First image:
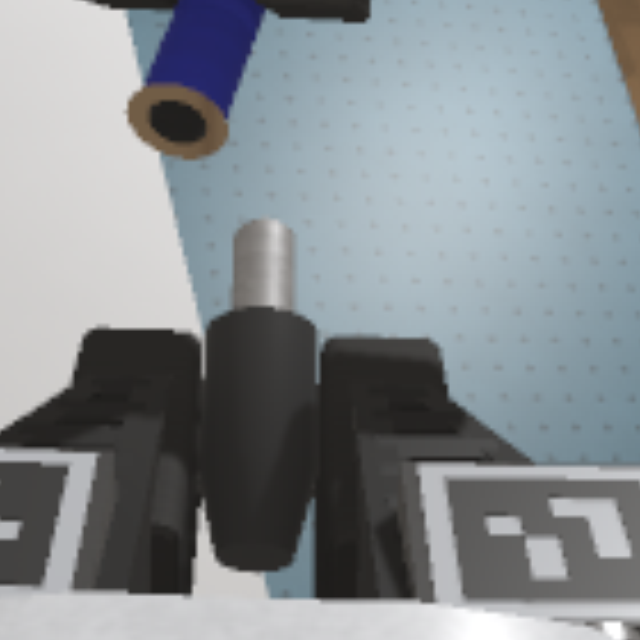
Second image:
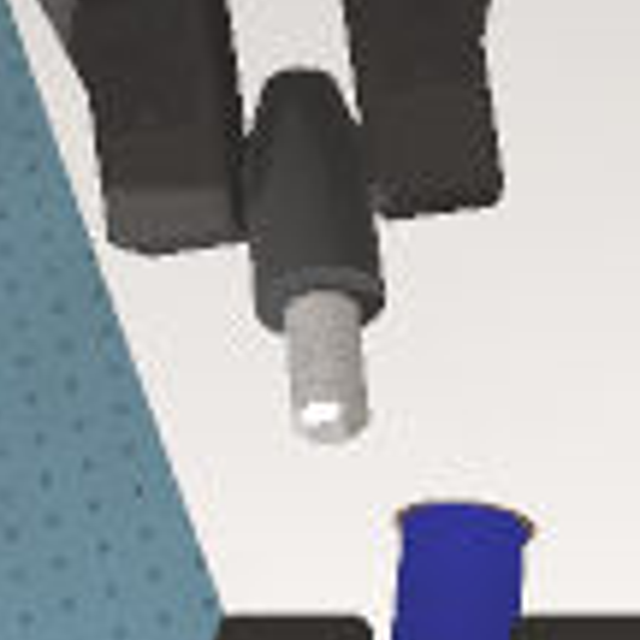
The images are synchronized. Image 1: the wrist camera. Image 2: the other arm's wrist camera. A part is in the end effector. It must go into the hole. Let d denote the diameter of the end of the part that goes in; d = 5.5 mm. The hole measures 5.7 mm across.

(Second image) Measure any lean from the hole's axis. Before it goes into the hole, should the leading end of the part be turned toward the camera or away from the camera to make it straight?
away
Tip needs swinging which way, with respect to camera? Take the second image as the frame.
Away from the camera.
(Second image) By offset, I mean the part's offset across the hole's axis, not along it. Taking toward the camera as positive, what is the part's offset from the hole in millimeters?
-4.6 mm
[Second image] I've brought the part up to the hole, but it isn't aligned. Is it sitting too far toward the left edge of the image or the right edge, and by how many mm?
The left edge, 9.8 mm
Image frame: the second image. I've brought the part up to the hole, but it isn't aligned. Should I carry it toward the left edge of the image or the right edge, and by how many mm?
The right edge, 9.8 mm
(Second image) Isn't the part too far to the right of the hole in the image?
No
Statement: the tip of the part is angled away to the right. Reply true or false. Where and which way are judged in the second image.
true
